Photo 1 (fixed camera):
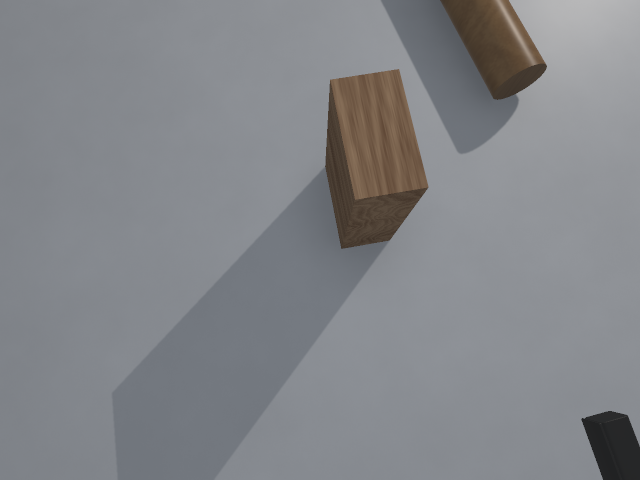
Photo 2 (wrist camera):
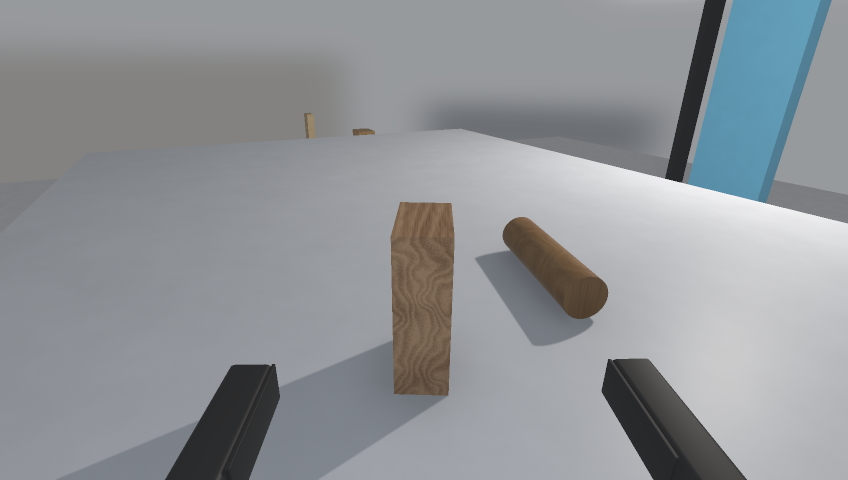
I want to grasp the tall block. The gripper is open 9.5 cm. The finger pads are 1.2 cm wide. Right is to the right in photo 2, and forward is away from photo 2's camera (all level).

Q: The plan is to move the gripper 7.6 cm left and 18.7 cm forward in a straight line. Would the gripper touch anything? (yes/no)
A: yes
